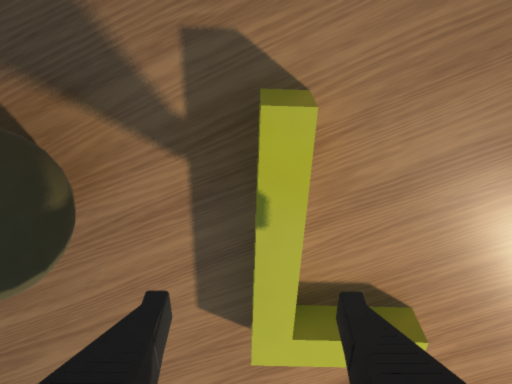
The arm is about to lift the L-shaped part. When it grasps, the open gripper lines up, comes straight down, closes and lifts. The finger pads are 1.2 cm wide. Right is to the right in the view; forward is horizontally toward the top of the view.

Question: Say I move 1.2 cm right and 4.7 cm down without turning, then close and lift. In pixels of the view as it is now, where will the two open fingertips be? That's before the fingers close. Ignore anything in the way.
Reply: (213, 234) and (343, 235)

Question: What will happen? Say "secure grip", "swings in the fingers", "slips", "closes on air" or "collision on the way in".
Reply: secure grip
